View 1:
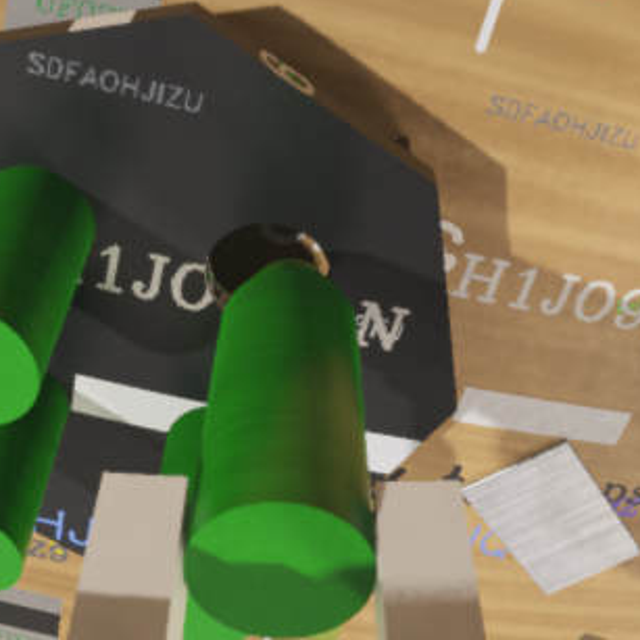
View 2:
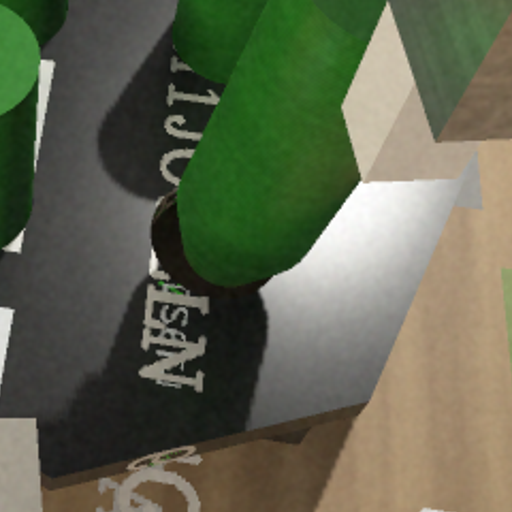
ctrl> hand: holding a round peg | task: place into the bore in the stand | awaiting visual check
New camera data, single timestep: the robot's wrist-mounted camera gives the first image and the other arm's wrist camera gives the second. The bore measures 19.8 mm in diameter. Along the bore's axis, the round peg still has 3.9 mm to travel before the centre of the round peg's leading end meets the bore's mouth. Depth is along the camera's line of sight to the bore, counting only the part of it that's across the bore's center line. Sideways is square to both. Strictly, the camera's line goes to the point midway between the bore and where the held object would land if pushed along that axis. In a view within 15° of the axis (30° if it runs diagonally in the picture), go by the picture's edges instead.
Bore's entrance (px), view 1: (267, 277)
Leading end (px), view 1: (290, 293)
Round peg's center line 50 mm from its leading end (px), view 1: (281, 500)
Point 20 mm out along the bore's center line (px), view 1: (260, 355)
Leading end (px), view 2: (223, 248)
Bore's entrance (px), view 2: (216, 236)
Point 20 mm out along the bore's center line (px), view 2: (239, 169)
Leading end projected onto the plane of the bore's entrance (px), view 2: (218, 260)
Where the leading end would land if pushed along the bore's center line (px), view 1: (291, 279)

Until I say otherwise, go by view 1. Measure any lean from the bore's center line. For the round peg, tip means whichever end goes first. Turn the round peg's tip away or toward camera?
toward

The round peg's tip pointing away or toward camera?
away

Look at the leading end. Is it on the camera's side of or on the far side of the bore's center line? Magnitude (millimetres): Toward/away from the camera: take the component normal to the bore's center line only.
Far side, 0.1 mm

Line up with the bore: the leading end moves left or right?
Left

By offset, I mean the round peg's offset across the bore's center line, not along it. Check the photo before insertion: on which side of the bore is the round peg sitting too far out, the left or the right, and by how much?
The right, 3.8 mm

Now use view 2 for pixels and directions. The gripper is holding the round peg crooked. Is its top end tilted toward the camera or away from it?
away

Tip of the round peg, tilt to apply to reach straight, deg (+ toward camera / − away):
-3°

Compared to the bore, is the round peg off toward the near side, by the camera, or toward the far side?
Toward the near side, 3.5 mm.

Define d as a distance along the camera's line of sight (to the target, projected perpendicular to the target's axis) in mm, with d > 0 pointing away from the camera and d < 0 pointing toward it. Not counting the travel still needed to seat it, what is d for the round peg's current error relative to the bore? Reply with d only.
-3.5
